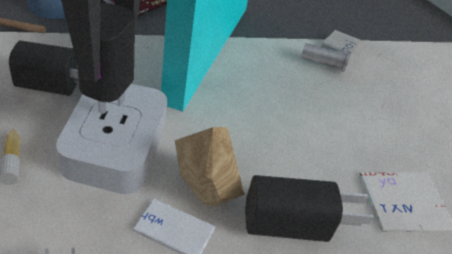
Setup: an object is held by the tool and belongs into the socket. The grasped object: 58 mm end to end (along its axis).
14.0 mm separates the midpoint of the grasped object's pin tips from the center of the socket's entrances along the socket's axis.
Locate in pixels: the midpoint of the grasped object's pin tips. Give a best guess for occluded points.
(107, 105)
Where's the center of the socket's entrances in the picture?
(110, 123)
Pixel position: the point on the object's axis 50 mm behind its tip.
(105, 32)
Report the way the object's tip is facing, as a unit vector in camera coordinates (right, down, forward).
[0.03, 0.68, 0.73]
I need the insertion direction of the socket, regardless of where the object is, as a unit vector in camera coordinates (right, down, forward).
[0.03, 0.68, 0.73]
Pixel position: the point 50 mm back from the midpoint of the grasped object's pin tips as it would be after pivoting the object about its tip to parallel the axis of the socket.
(105, 32)
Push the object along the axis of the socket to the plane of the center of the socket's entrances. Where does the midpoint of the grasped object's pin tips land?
(108, 122)
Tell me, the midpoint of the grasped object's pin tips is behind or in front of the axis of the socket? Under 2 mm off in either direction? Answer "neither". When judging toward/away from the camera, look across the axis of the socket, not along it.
neither
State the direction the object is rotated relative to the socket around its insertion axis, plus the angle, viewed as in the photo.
clockwise, 11°
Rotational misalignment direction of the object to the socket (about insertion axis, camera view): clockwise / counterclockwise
clockwise
